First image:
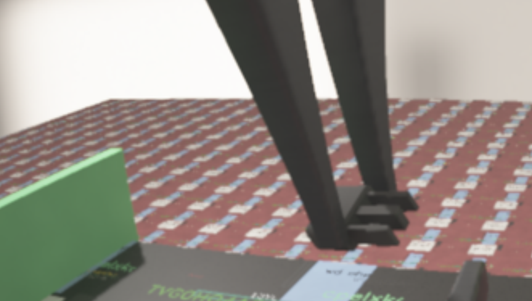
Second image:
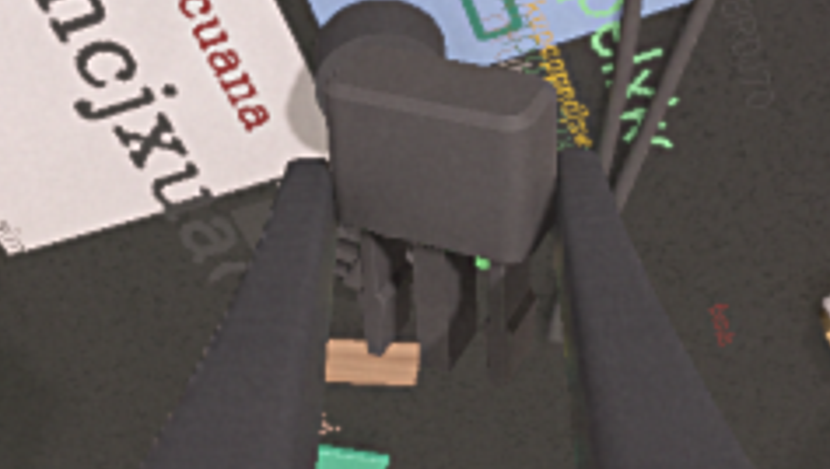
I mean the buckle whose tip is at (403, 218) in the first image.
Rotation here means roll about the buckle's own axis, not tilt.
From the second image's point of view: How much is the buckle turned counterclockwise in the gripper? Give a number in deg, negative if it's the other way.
-24
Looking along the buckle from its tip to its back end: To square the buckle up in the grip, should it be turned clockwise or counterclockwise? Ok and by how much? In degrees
24 deg clockwise
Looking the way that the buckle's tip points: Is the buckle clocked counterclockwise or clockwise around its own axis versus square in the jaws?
clockwise
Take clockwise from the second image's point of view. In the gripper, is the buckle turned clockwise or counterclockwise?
clockwise
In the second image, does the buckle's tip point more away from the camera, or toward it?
away
